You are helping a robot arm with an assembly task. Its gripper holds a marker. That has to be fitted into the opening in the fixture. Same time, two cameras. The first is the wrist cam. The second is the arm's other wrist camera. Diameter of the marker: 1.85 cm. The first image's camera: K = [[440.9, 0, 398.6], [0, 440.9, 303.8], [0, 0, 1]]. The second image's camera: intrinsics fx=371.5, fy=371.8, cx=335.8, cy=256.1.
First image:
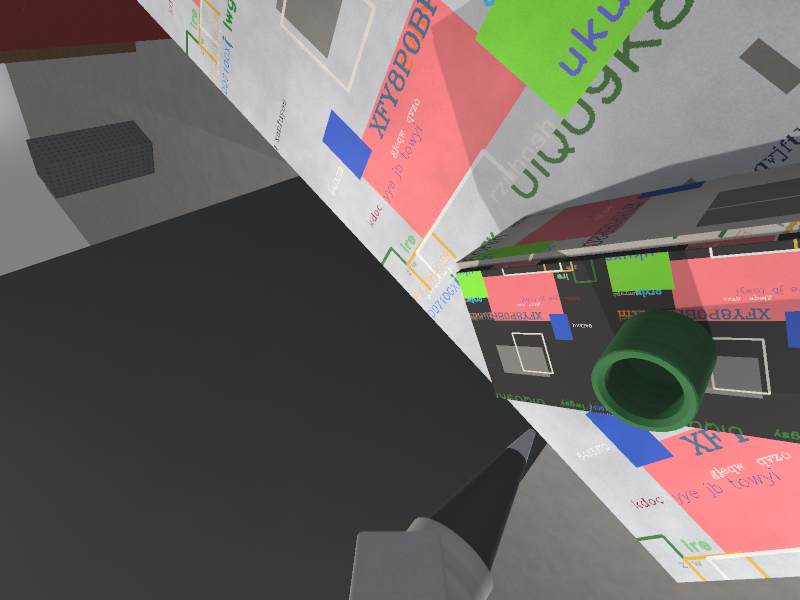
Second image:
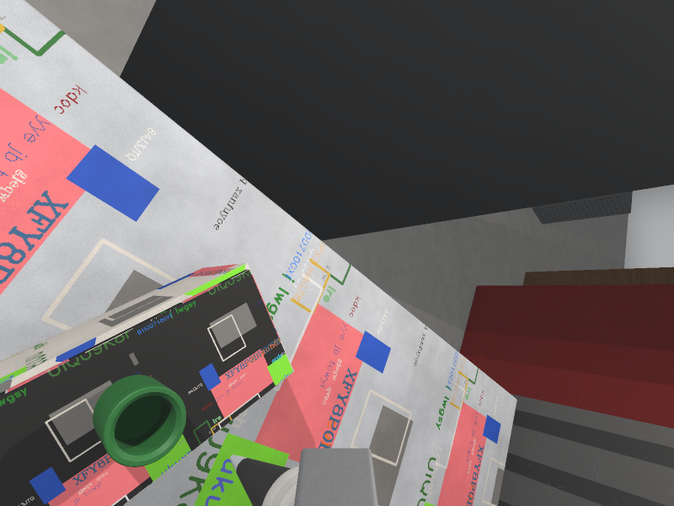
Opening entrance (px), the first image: (640, 392)
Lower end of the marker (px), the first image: (531, 431)
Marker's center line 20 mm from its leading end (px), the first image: (492, 491)
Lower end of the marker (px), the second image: (232, 457)
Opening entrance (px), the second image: (147, 426)
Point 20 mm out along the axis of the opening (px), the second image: (164, 443)
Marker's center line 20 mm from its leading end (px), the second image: (262, 481)
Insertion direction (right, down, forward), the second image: [-0.65, 0.07, 0.76]
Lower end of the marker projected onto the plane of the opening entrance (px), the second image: (192, 426)
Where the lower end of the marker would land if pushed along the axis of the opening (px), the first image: (587, 357)
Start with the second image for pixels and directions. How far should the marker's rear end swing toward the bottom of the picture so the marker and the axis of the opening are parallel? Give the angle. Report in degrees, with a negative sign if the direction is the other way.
1
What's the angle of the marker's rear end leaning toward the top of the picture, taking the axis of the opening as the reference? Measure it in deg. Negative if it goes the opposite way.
1
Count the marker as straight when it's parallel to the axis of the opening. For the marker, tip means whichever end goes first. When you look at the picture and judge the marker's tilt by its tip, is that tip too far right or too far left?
The tip is too far right.
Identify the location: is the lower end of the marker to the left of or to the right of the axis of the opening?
Right
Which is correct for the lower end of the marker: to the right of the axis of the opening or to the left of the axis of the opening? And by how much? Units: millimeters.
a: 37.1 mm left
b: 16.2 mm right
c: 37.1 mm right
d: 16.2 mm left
b
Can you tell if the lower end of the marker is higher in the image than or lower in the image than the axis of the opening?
Lower
